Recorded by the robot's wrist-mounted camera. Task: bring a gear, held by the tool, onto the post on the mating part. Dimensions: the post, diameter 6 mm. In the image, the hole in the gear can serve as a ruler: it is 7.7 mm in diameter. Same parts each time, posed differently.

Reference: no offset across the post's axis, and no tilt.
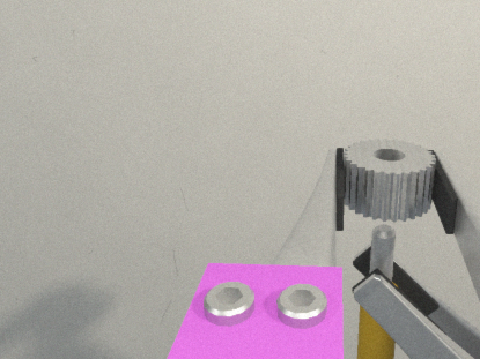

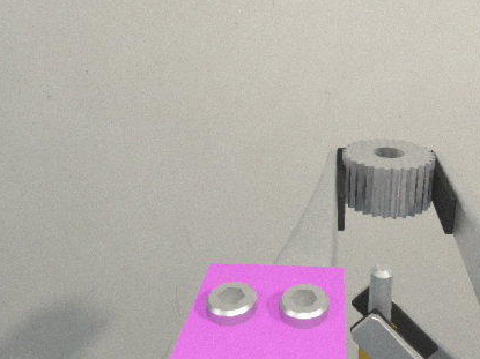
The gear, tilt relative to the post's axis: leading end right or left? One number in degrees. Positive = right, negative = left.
0
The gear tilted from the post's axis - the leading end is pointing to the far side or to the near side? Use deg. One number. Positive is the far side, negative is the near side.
2

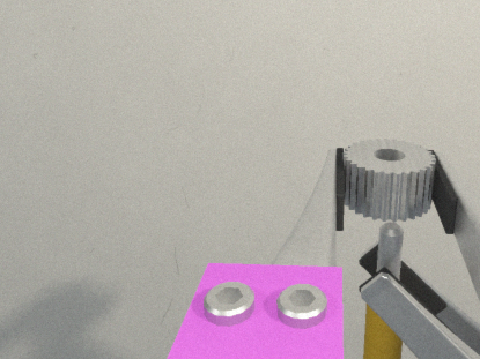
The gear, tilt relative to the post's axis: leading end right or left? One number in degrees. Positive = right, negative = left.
0
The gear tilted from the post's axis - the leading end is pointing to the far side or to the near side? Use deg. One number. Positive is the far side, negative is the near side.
0

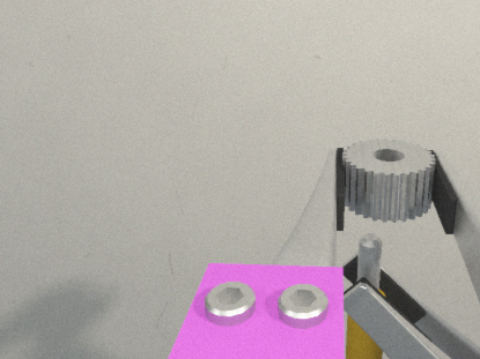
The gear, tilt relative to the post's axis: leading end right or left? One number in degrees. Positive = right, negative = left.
1
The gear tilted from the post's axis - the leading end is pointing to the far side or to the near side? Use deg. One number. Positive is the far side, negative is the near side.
1

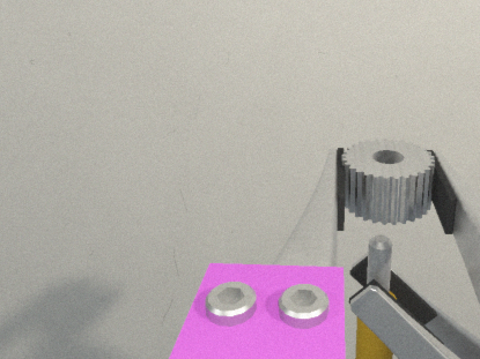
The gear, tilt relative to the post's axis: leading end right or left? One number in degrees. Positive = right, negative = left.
1
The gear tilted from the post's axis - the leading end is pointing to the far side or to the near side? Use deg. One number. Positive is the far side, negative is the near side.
2

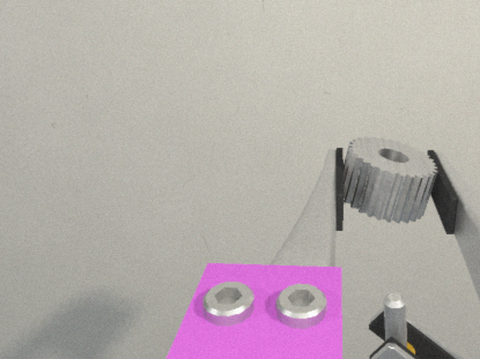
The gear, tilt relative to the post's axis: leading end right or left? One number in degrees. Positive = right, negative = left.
-17

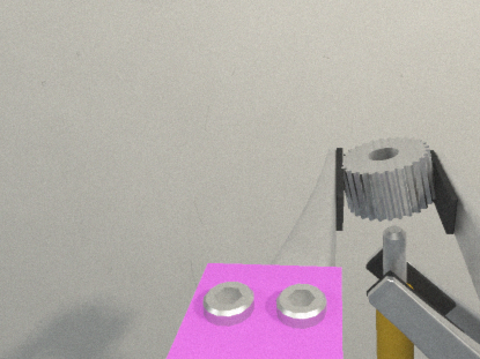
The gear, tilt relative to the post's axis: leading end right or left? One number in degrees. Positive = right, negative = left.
9
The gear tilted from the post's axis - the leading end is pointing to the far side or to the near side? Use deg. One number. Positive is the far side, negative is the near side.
0

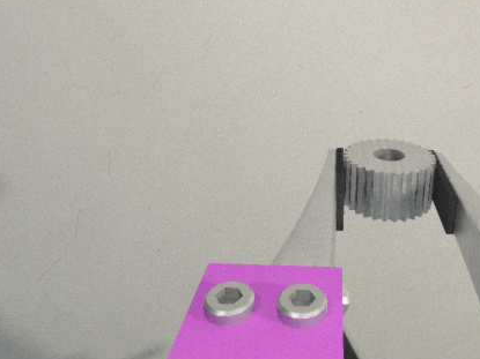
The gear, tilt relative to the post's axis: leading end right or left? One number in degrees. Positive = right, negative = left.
19
